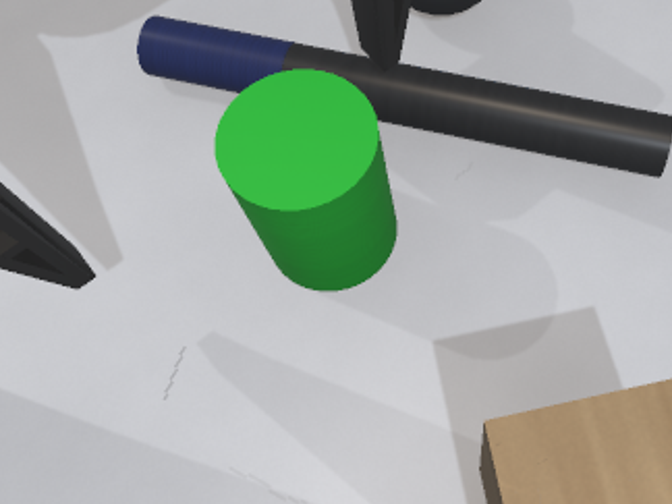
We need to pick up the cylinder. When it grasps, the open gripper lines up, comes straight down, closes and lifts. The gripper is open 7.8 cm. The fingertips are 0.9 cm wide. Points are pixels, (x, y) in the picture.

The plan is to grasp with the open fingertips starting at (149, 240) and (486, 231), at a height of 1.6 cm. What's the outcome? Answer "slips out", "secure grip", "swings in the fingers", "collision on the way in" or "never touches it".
secure grip
